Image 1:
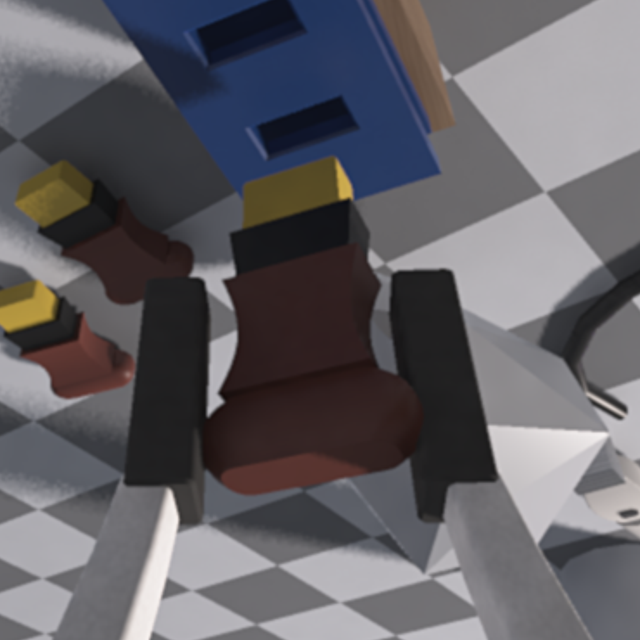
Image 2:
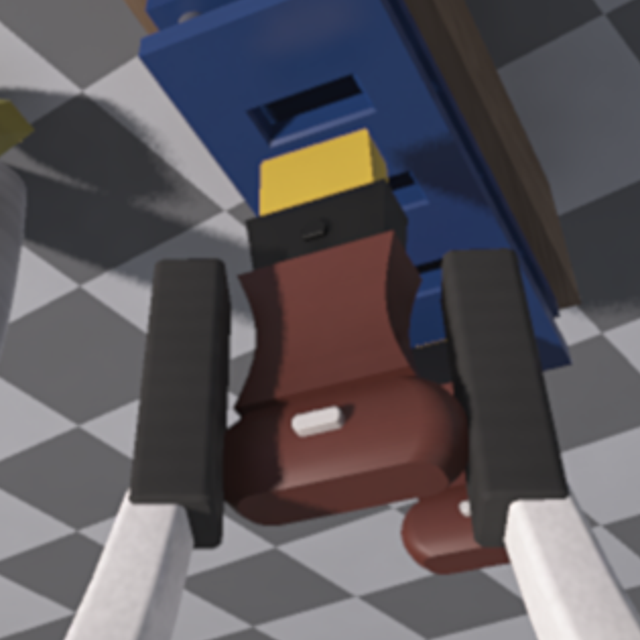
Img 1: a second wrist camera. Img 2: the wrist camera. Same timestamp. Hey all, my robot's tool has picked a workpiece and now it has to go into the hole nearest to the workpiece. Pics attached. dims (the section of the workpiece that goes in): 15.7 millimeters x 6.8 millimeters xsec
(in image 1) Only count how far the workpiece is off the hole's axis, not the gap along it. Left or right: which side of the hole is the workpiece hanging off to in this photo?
left

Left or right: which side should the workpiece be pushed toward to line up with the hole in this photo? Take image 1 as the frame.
right

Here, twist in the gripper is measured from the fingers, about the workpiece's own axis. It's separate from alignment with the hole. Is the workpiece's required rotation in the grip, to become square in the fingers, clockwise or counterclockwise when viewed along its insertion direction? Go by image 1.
Clockwise

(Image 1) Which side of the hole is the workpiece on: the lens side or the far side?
the far side
